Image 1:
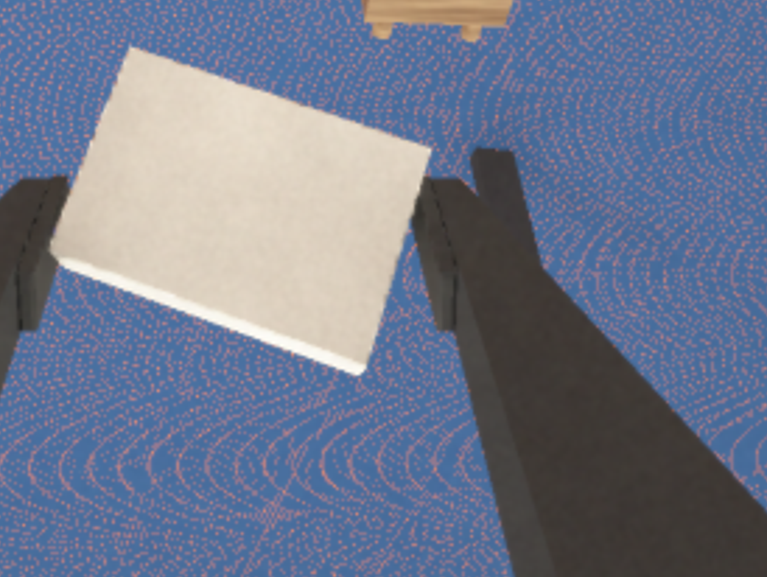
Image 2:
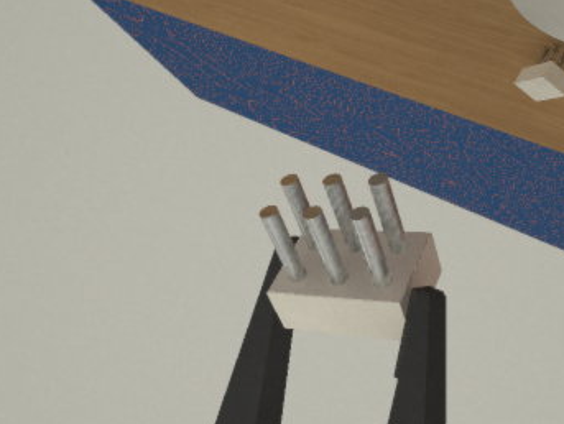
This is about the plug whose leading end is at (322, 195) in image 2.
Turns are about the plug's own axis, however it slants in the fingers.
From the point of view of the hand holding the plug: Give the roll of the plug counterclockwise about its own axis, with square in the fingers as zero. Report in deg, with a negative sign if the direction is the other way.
-19
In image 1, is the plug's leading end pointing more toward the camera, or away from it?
Away
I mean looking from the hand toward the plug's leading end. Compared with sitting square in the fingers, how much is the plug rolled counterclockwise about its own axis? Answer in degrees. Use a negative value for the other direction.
-19
